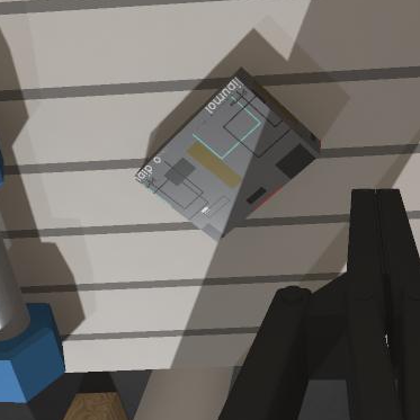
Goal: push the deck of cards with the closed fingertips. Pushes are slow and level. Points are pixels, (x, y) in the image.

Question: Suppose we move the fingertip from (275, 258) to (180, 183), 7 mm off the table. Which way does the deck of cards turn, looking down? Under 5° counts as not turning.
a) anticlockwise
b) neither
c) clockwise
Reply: c
